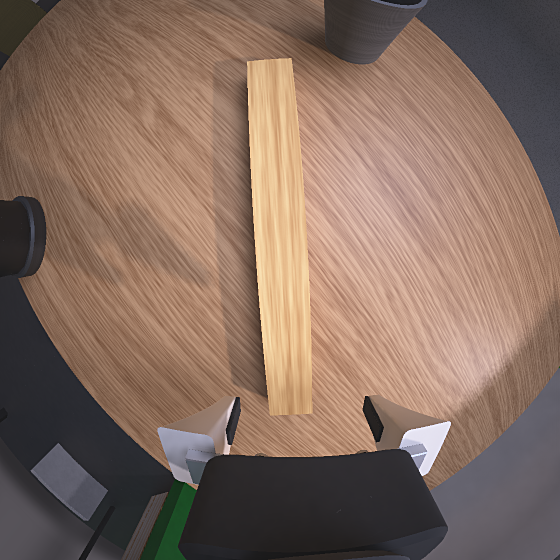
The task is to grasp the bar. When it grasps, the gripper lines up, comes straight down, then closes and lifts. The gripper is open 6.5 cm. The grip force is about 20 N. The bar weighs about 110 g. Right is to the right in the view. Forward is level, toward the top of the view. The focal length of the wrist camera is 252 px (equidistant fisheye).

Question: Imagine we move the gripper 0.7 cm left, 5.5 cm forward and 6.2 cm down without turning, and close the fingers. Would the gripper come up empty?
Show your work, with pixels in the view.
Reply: Open fingertips: (242, 280) and (336, 281)
Their height above the table: 0.7 cm
Way in: clear.
The fingers overlap it by 1.4 cm from their tips.
Width at the pads: 3.3 cm
Once gripped, the pads press on it about 5° from head-on.
Weight: about 110 g
Center of mass: (280, 233), 3.2 cm horizontally from the middle of where it's gripped
The pads can hold that.
Answer: No.
